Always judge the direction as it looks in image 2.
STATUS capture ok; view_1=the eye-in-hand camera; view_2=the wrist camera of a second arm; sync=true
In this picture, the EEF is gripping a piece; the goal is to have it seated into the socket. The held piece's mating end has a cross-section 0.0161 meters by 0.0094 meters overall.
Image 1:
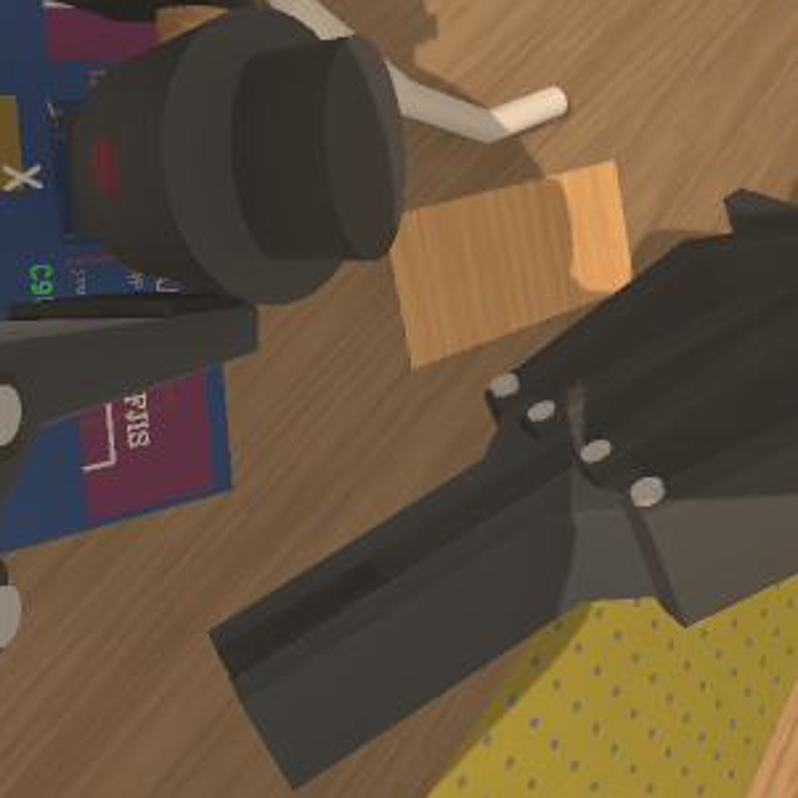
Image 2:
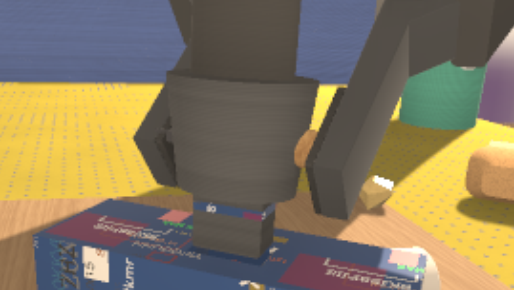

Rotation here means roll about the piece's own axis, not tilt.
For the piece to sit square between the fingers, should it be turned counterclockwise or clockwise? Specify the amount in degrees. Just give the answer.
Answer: Clockwise, 4.5°
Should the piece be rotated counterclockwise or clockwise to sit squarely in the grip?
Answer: Clockwise
